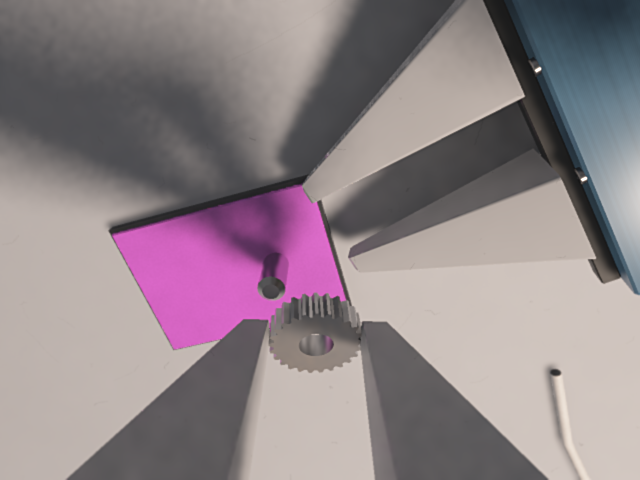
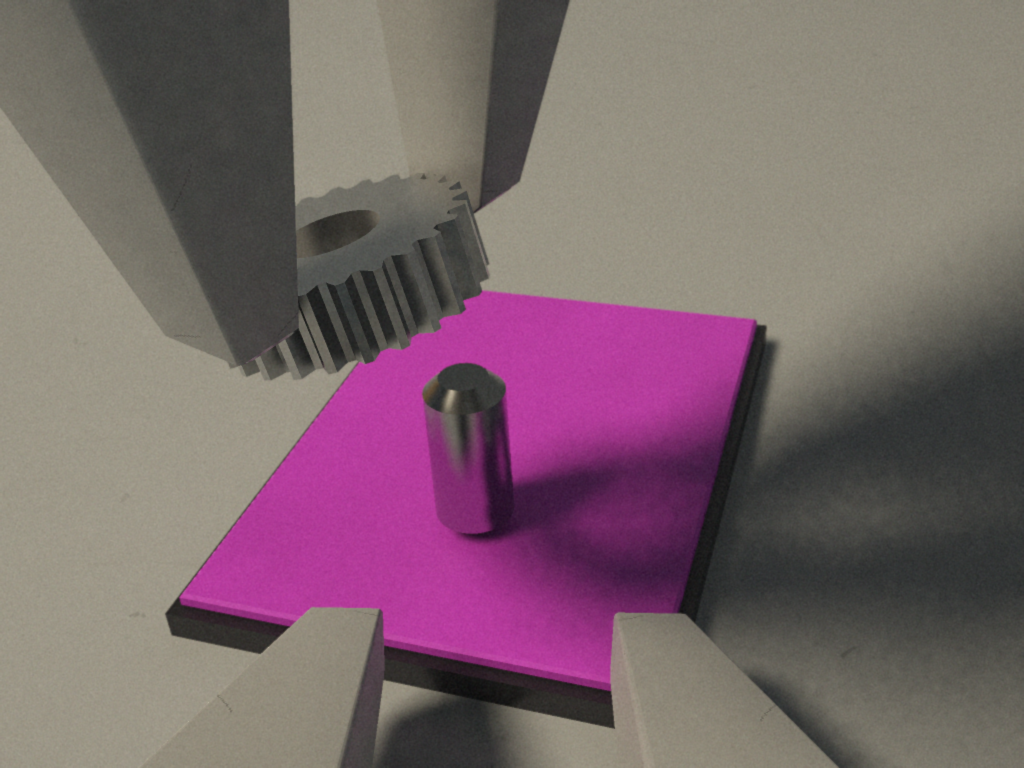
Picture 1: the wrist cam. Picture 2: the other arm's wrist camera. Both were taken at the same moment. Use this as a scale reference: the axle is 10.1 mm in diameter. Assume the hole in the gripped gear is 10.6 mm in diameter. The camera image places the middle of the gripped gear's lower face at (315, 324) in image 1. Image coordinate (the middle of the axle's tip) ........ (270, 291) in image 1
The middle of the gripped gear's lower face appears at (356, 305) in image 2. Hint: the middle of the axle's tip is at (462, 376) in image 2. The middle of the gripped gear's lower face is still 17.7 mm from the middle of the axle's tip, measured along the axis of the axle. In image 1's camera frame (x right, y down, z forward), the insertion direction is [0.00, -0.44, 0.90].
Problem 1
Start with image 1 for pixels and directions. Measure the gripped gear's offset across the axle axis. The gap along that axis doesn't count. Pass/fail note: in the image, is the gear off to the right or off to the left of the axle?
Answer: Off to the right
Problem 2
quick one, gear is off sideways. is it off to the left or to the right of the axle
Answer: to the right
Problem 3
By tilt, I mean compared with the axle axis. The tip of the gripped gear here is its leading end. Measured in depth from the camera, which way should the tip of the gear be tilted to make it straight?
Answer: Away from the camera
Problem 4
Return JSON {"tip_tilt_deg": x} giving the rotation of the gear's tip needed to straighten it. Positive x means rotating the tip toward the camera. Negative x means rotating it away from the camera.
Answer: {"tip_tilt_deg": -12}
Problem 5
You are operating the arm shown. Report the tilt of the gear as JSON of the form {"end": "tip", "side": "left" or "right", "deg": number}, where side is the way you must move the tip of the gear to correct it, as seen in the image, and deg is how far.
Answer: {"end": "tip", "side": "right", "deg": 5}
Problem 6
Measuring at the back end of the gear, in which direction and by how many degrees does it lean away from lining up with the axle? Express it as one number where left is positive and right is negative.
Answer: -5°
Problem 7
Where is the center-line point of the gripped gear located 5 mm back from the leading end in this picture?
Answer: (315, 336)
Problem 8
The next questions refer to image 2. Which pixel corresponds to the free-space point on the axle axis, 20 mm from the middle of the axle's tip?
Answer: (448, 224)
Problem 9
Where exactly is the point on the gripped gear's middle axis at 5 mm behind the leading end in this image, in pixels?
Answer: (339, 261)
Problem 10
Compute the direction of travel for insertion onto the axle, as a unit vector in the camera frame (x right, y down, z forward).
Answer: [0.06, 0.83, 0.55]
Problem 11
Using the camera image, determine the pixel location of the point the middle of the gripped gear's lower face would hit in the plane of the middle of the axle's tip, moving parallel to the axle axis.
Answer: (376, 444)
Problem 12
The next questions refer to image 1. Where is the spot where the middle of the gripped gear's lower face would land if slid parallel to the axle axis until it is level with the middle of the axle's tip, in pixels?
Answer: (315, 293)
